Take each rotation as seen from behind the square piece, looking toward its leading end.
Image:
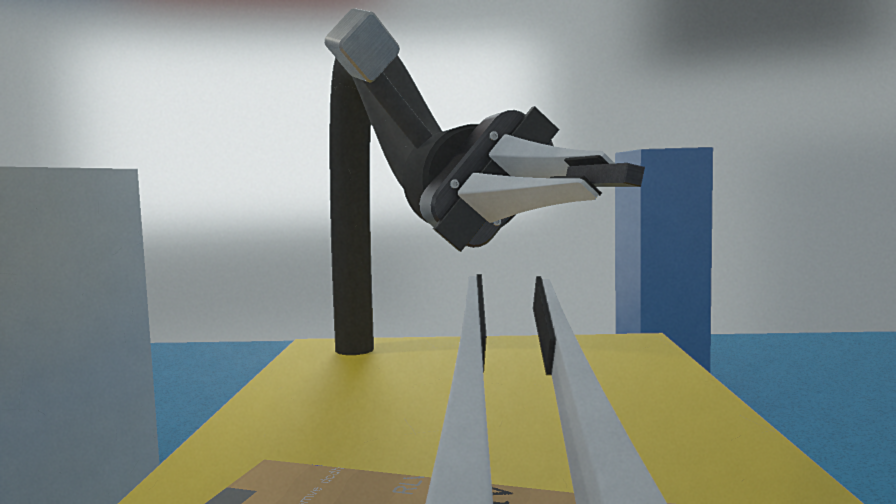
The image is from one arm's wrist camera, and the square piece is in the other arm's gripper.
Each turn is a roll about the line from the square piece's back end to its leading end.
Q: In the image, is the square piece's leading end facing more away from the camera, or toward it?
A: Toward

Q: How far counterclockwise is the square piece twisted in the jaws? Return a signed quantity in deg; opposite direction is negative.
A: -29

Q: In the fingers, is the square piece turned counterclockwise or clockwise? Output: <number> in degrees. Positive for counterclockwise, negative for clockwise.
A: -29
